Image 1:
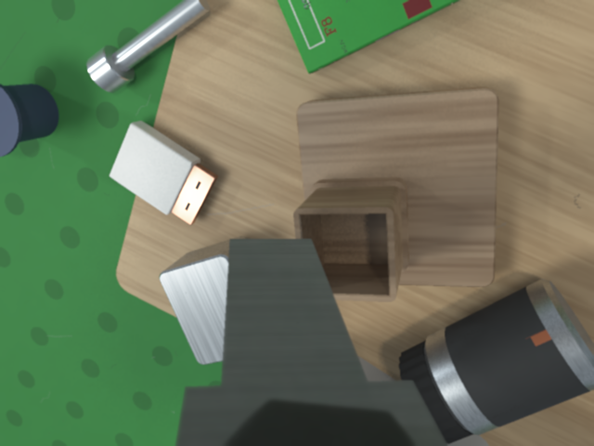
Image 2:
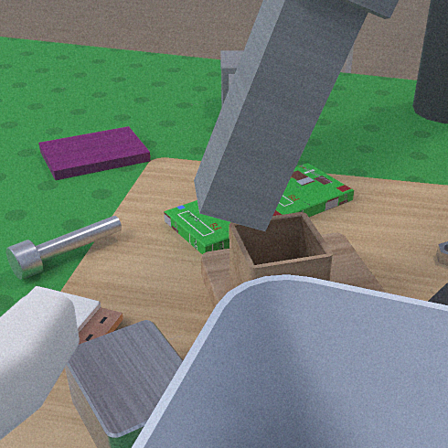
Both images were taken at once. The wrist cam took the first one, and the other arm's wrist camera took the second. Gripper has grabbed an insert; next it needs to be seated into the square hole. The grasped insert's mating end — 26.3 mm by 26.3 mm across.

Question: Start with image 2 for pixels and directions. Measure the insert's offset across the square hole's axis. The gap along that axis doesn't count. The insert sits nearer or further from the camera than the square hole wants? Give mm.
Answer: Nearer, 6.6 mm.
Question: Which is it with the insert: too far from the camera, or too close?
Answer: Too close to the camera, 6.6 mm.
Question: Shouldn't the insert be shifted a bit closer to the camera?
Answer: No
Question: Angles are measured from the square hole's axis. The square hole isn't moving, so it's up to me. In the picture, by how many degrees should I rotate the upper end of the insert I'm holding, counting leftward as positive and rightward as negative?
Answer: 21°
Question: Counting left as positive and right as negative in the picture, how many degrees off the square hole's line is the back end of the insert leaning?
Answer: -21°
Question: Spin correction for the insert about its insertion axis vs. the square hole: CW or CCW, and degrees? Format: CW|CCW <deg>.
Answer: CCW 8
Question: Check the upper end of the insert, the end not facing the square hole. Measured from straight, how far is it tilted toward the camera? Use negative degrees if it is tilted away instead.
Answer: -5°
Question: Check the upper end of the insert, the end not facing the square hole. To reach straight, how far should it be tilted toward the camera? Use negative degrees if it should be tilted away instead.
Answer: 5°
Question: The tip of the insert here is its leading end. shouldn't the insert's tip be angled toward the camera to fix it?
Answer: no
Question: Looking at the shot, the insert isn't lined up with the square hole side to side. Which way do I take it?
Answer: Right
